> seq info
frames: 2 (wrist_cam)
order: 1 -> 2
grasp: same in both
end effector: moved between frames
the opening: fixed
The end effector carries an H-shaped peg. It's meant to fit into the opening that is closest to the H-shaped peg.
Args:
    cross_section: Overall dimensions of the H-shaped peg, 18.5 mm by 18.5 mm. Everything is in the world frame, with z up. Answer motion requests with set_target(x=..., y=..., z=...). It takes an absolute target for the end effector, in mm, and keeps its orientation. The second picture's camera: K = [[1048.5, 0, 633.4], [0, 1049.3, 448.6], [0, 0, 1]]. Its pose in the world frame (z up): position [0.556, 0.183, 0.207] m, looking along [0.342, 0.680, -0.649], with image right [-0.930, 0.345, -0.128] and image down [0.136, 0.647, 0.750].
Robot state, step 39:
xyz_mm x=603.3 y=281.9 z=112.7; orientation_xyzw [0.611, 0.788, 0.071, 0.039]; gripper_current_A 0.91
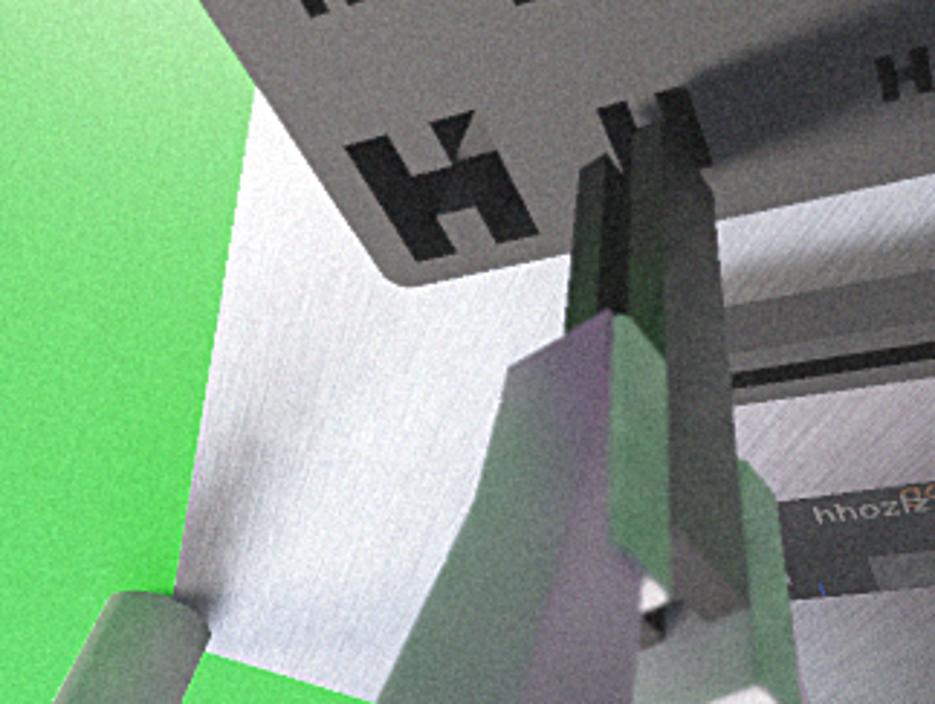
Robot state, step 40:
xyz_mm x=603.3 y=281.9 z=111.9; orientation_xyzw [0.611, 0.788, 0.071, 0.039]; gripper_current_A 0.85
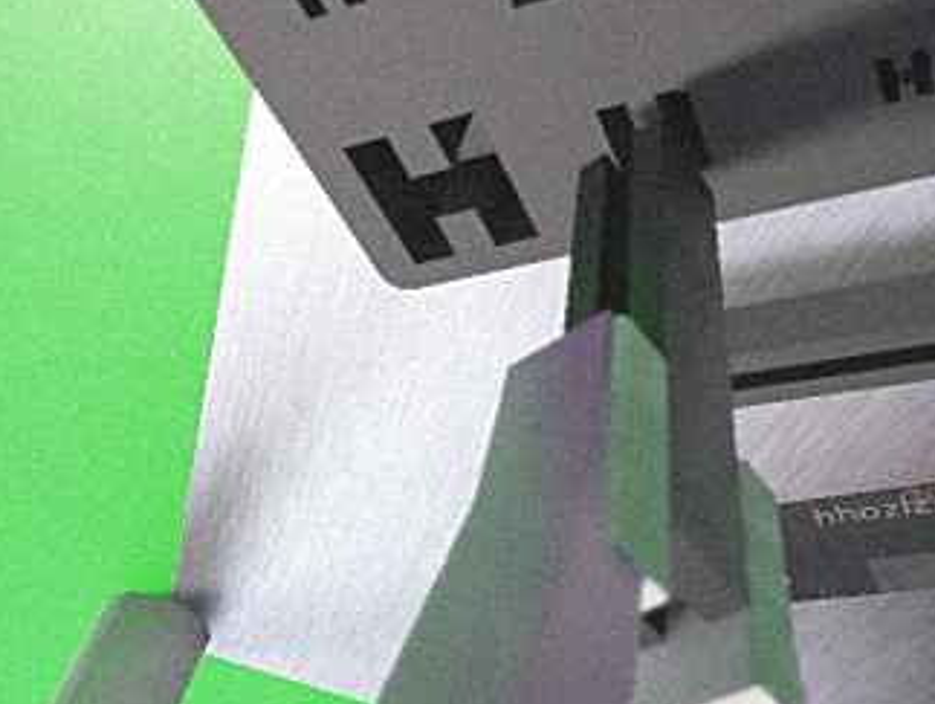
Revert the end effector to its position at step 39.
set_target(x=603.3, y=281.9, z=112.7)
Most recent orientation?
[0.611, 0.788, 0.071, 0.039]
